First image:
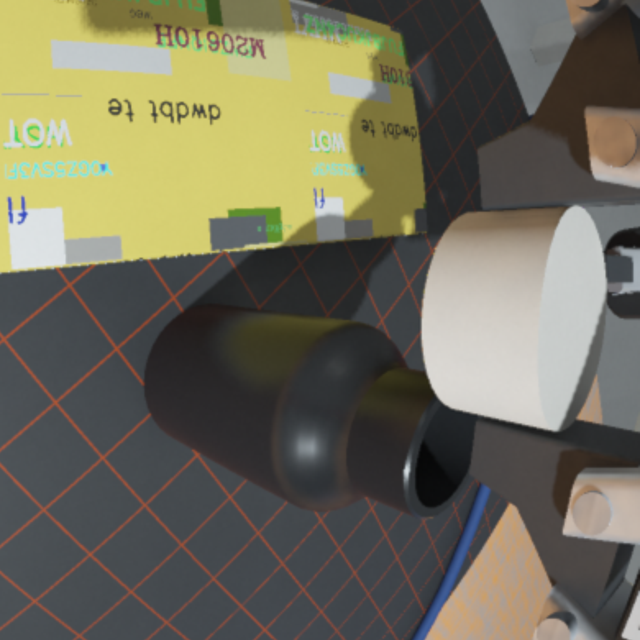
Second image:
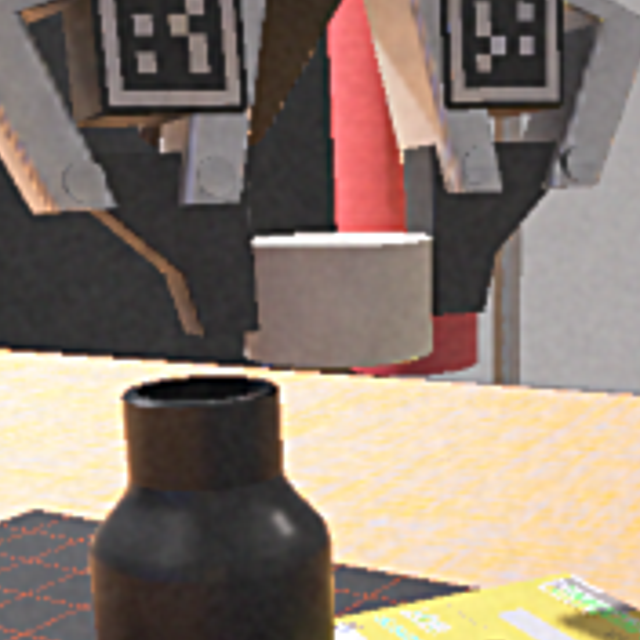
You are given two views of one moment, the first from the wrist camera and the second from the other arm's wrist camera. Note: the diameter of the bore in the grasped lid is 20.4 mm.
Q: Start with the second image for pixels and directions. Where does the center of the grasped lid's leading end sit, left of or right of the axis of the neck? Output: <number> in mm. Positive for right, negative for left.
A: 18
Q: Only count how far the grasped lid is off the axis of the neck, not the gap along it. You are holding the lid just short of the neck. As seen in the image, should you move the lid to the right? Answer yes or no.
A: No
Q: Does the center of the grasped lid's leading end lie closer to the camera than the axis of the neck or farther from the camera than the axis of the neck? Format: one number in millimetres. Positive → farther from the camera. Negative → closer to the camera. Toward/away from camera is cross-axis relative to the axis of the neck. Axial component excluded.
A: 7
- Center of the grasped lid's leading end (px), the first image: [473, 311]
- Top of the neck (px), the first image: [449, 450]
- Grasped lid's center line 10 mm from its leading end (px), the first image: [543, 316]
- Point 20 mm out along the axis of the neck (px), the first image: [581, 486]
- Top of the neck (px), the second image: [200, 388]
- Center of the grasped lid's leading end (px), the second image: [339, 353]
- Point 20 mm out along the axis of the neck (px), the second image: [189, 223]
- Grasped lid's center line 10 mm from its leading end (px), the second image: [336, 275]
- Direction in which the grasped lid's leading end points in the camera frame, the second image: [0.03, 0.96, 0.29]
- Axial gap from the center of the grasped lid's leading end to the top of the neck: 3 mm
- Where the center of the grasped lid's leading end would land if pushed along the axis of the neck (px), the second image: [340, 373]
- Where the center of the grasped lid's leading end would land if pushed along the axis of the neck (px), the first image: [457, 310]
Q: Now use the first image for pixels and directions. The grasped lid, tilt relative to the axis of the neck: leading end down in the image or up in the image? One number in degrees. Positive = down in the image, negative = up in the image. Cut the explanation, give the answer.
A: 0
